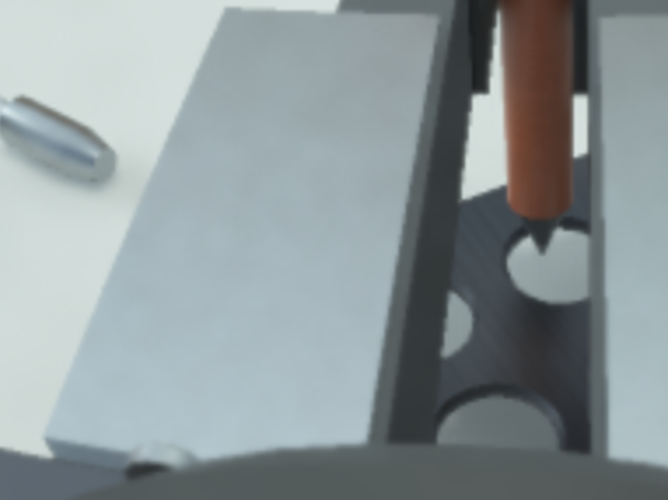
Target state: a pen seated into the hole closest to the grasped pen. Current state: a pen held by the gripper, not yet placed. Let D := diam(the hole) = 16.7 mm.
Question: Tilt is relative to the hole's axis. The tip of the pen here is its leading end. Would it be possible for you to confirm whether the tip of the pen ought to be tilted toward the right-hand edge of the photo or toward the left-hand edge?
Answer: It ought to be tilted toward the left-hand edge.
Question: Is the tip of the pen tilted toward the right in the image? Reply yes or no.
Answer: yes
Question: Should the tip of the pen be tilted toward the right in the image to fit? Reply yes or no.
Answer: no
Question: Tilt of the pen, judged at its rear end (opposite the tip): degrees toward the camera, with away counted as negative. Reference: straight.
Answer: -3°
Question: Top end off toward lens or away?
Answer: away
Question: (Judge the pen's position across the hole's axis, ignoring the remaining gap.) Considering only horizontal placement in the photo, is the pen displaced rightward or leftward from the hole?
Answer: It's displaced leftward.
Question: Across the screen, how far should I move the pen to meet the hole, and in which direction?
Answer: 3 mm to the right
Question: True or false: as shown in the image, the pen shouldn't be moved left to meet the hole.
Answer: True
